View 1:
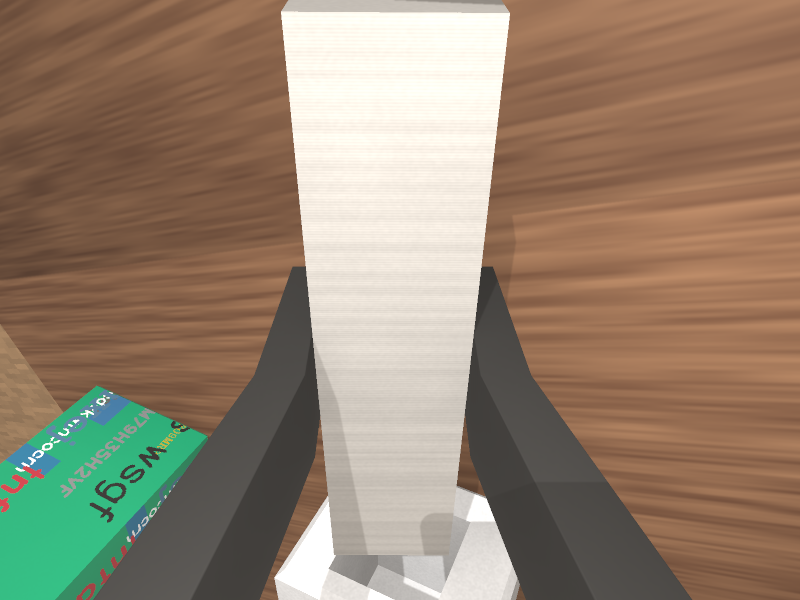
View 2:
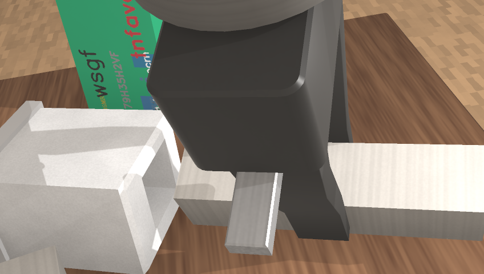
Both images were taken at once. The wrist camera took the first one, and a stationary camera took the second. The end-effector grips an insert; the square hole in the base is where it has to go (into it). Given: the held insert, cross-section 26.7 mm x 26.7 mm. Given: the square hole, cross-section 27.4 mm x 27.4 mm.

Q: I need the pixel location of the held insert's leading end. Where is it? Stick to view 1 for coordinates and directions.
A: (391,504)

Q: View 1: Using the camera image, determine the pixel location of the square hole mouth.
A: (401,544)

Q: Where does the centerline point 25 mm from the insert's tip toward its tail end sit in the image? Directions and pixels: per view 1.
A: (391,439)

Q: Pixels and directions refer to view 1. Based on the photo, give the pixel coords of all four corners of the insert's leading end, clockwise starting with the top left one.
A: (341,460), (441,461), (448,555), (333,555)

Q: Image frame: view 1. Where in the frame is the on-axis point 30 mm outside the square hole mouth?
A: (404,469)

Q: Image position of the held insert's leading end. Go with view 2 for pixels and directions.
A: (189,182)

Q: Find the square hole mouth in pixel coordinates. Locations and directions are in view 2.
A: (160,183)

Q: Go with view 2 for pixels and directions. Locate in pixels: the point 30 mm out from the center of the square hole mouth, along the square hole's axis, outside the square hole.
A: (228,187)

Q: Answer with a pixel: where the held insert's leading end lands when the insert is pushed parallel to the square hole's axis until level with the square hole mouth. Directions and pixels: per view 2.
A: (164,181)

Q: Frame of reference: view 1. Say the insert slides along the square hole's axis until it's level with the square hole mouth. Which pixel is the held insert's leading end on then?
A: (391,531)

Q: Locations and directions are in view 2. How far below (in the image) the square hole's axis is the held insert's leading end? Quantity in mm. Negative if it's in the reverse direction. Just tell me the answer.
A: -1.0

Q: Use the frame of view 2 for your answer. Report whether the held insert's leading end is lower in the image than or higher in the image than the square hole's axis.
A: higher

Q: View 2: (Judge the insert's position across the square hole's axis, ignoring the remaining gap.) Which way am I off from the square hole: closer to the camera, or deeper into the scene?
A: Deeper into the scene.

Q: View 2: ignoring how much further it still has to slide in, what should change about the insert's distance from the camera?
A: make it closer

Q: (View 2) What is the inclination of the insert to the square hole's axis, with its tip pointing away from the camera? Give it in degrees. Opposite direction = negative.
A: 1.0

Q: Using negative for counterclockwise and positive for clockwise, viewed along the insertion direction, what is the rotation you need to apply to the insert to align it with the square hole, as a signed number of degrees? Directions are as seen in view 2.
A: +25.1°

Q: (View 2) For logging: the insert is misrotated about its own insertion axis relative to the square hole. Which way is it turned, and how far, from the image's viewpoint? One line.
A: counterclockwise 25.1 degrees

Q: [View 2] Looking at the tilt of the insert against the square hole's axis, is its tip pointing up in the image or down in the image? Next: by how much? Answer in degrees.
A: 0.7° down

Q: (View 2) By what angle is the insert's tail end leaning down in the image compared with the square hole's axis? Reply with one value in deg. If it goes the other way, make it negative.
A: -0.7

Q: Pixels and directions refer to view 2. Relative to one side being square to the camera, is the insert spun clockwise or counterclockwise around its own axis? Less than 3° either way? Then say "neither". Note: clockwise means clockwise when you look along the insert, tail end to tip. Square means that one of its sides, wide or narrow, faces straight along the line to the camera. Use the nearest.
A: clockwise

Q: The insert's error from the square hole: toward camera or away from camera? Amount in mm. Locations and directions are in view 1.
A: Away from camera, 3.6 mm.

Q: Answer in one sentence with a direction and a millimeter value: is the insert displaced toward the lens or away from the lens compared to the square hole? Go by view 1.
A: It is displaced 3.6 mm away from the lens.

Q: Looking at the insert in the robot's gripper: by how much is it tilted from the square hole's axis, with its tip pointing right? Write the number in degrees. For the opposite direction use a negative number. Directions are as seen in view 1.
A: 0.2
